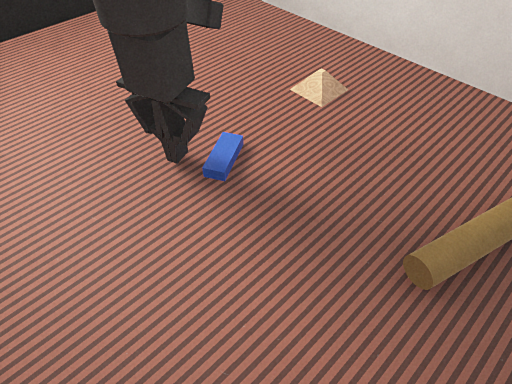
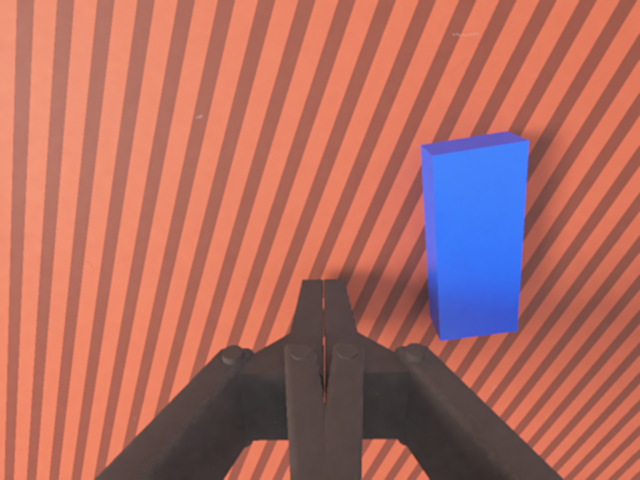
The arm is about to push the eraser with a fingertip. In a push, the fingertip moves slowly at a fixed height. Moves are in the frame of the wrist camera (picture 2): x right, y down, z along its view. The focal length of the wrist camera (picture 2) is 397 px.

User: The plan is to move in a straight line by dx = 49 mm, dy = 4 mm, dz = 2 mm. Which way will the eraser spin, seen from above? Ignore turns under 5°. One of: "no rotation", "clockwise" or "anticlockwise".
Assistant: anticlockwise

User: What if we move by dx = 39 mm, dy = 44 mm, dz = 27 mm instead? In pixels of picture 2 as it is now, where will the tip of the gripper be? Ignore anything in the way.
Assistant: (425, 410)
